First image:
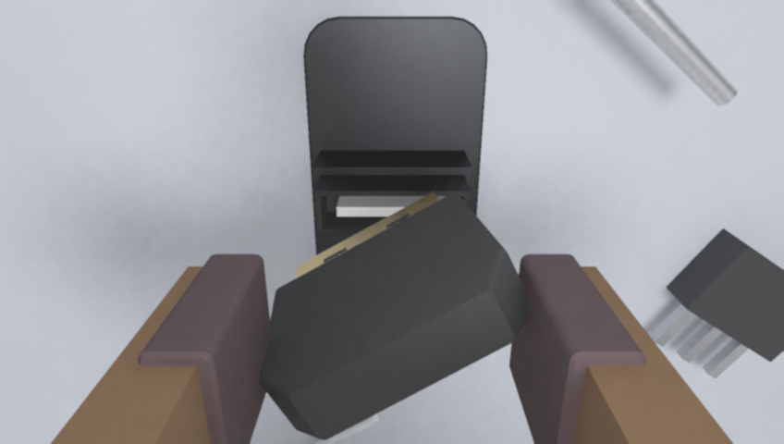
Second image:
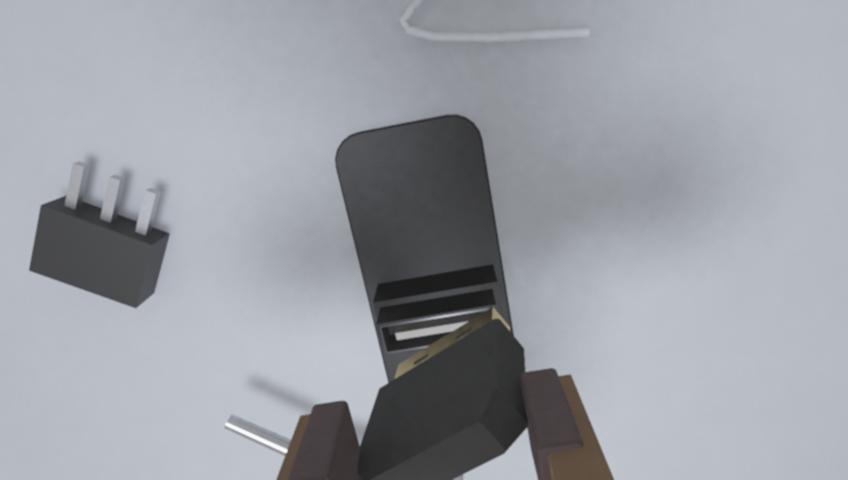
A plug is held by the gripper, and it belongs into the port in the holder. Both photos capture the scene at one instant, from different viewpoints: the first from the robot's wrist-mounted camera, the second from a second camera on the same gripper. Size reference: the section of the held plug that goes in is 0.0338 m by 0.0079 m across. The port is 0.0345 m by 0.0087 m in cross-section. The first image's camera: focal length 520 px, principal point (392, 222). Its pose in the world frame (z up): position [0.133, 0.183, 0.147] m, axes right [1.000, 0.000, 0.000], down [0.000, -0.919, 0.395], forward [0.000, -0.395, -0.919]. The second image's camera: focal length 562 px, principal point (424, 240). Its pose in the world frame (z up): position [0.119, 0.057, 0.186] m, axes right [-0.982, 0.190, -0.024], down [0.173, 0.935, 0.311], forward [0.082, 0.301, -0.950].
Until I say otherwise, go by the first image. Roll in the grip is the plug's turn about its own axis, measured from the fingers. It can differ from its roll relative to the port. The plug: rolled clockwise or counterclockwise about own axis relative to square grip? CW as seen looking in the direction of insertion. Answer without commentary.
counterclockwise
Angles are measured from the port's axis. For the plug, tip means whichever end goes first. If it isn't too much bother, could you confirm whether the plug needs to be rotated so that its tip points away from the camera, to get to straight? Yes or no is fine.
No
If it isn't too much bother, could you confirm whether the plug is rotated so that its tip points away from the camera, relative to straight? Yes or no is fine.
Yes
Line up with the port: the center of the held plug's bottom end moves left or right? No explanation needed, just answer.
right
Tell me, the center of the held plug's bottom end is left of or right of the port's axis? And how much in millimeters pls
left, 4 mm
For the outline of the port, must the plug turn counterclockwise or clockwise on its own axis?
clockwise
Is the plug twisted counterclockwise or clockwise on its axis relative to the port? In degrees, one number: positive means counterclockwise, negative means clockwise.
+28
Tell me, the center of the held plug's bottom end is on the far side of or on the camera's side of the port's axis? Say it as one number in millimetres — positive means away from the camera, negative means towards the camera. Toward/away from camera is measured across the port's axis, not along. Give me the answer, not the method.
+2
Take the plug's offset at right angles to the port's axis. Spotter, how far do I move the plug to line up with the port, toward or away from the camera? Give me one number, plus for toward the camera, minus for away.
+2 mm
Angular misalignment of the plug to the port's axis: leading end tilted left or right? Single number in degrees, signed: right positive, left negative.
-7
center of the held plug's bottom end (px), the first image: (373, 243)
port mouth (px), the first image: (392, 212)
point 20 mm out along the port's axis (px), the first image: (392, 249)
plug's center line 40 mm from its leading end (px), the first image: (397, 345)
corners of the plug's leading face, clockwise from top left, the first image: (296, 265), (433, 191), (449, 221), (315, 293)
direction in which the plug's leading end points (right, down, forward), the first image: [-0.12, -0.34, 0.93]
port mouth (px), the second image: (438, 331)
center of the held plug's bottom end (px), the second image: (452, 346)
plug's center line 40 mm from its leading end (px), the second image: (436, 448)
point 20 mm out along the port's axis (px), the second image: (439, 365)
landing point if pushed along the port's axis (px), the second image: (451, 324)
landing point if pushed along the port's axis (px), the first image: (375, 219)
